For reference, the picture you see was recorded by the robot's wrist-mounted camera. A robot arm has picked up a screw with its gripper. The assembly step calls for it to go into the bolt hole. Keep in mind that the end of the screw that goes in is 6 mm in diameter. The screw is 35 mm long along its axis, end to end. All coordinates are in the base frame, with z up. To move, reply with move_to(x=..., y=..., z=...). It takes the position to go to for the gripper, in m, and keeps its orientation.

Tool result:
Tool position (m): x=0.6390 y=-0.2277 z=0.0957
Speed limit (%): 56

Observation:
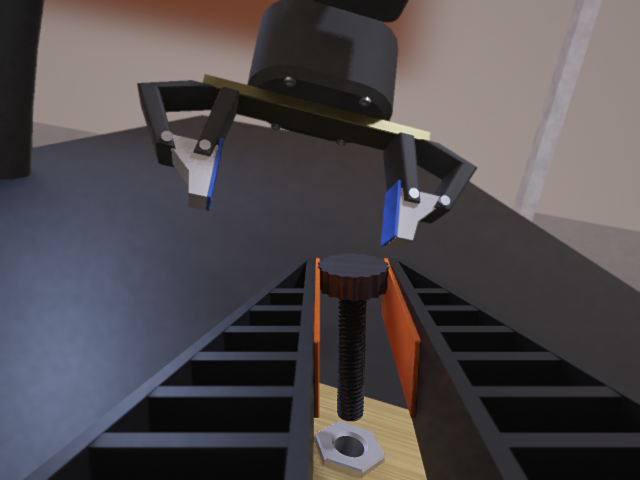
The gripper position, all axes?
x=0.6390 y=-0.2277 z=0.0957
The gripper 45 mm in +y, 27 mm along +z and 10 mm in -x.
move_to(x=0.6290, y=-0.1827, z=0.1227)
